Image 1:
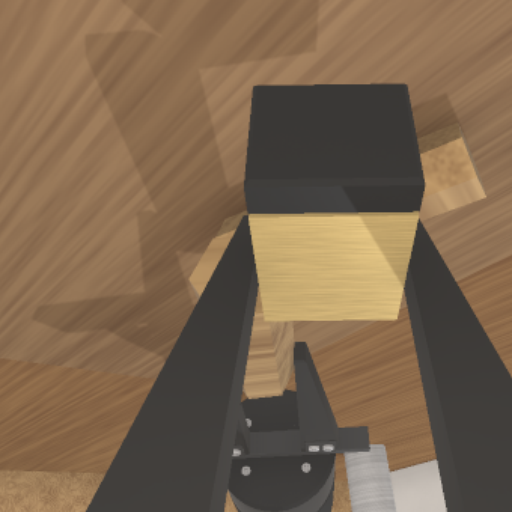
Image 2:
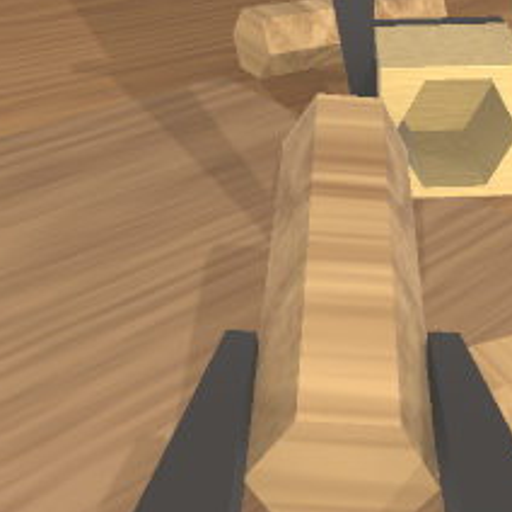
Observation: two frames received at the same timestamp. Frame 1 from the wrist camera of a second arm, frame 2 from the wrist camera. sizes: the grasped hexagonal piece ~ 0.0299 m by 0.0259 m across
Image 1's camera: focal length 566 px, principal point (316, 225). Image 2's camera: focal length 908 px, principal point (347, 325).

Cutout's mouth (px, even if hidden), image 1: (329, 272)
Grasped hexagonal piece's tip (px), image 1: (239, 274)
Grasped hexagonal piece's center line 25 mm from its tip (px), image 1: (247, 304)
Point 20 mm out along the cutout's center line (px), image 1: (328, 307)
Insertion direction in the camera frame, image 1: [-0.01, -0.63, -0.78]
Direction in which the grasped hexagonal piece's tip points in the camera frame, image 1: [0.01, -0.49, -0.87]
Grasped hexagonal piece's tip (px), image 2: (345, 146)
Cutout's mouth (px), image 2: (456, 134)
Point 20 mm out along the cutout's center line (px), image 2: (466, 163)
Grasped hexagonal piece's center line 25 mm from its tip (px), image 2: (344, 201)
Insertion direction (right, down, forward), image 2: [-0.01, -0.50, 0.87]
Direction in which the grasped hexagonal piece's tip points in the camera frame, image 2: [0.00, -0.64, 0.77]
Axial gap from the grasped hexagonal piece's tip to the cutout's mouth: 2 mm
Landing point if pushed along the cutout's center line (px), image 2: (345, 143)
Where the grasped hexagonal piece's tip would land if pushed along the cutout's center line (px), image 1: (238, 269)
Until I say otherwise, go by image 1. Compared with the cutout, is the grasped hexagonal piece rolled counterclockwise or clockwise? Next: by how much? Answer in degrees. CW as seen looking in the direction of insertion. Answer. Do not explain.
Clockwise, 6°
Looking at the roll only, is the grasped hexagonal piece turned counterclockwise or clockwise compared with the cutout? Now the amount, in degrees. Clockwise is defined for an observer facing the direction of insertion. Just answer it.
Clockwise, 6°
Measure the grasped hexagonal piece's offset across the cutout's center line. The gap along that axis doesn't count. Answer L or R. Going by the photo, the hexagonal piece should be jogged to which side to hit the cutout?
R
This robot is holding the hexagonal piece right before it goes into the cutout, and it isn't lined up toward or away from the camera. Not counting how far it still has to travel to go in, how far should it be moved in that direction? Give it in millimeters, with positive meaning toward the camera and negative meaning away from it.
+4 mm
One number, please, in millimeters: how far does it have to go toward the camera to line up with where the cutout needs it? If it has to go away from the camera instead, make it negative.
+4 mm
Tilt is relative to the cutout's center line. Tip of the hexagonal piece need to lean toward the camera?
No
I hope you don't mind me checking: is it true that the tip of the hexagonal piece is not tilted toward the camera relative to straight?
No
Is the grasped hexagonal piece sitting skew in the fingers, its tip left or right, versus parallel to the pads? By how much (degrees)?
Right, 1°
